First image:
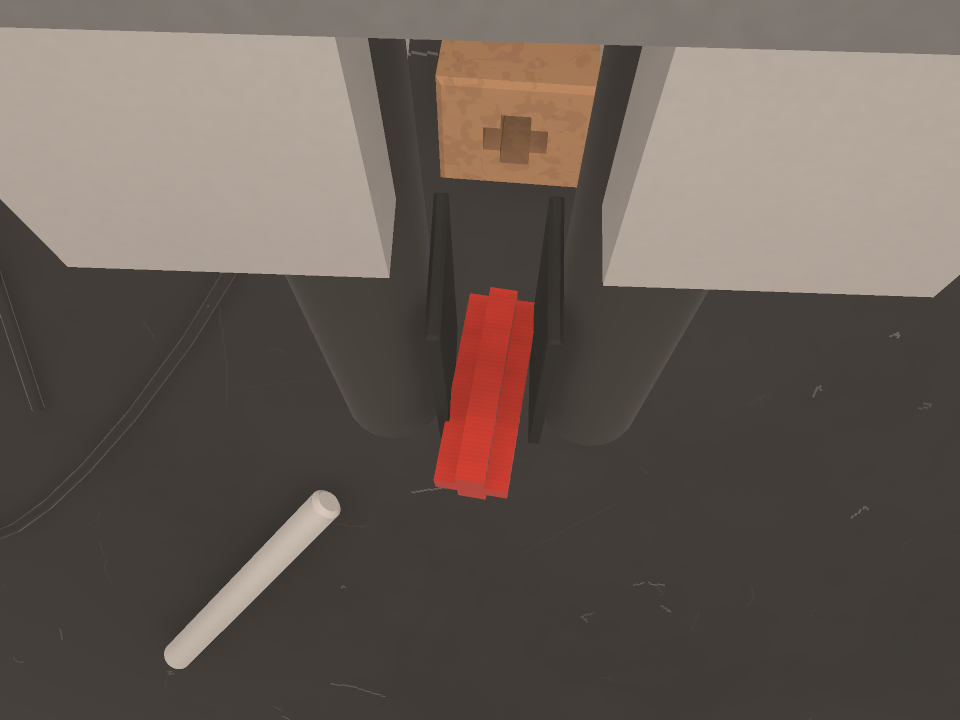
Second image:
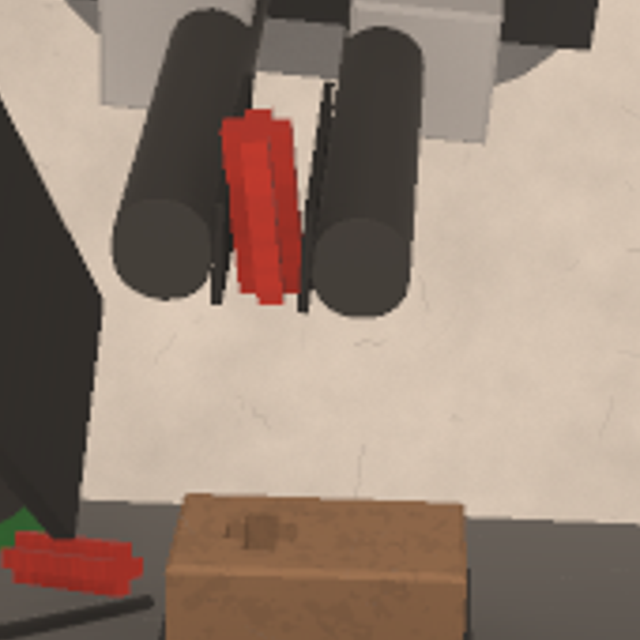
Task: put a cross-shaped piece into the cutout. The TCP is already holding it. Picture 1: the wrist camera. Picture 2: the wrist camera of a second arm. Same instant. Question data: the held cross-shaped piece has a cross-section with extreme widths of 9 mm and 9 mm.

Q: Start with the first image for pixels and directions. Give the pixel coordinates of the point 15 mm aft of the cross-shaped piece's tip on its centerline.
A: (484, 411)

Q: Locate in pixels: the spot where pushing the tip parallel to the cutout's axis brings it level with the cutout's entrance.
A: (523, 113)

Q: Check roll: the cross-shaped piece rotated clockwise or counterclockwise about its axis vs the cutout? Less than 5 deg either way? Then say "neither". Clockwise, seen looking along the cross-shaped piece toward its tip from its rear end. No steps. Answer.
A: neither

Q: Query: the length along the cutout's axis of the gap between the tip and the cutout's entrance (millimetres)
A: 35.7

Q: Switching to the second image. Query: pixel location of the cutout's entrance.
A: (261, 531)

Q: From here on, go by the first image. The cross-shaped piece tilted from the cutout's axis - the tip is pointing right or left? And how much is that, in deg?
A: 3.8 deg right

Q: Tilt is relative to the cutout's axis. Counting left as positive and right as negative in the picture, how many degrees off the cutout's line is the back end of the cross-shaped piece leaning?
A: 3.8°

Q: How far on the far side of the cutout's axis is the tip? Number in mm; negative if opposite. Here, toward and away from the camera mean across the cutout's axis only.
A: -5.8

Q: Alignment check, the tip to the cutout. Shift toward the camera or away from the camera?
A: Away

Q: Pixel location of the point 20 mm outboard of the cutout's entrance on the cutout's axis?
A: (504, 238)

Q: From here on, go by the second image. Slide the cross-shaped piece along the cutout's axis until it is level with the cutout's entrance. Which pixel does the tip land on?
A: (272, 511)

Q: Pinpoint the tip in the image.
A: (273, 286)

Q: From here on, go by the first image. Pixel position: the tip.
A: (503, 303)

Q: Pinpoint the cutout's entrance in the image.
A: (515, 140)

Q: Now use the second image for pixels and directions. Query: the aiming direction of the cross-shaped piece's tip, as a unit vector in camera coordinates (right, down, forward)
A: [0.02, 0.80, 0.59]

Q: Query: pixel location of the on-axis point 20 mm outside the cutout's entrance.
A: (261, 407)

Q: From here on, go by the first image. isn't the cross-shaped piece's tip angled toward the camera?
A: yes

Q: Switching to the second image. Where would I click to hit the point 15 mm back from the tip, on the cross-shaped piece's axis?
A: (263, 192)

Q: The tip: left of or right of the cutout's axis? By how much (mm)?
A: 1.6 mm right

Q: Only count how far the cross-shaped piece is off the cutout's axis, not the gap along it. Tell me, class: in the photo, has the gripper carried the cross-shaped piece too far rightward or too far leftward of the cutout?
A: It has carried it too far rightward.
